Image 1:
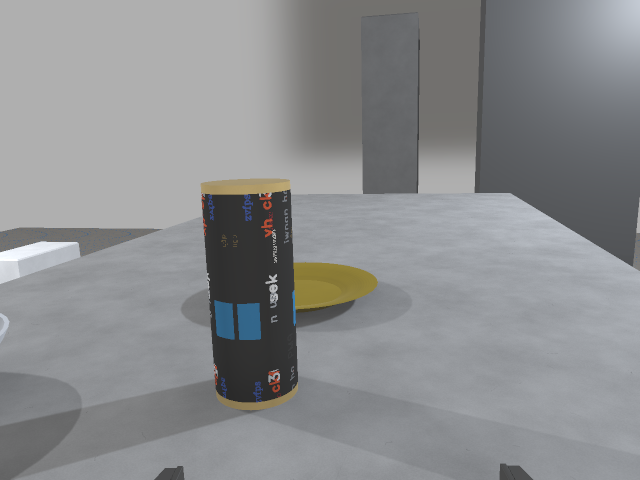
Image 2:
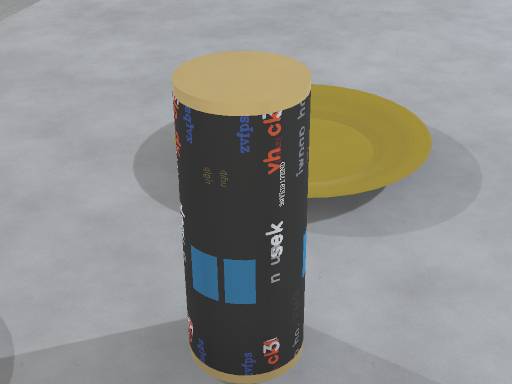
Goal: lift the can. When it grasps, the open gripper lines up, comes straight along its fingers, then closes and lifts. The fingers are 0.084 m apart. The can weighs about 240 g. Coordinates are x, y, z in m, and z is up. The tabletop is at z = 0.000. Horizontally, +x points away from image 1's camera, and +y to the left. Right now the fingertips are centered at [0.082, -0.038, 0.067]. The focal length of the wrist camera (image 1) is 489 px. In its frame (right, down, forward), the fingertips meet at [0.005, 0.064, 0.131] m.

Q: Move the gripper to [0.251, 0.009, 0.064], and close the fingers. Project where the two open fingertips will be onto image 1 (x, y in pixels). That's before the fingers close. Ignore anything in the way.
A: [184, 299] and [321, 296]

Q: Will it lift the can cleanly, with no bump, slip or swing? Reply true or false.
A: true

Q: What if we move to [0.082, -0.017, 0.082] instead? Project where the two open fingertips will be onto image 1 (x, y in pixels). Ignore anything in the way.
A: [101, 431] and [420, 428]
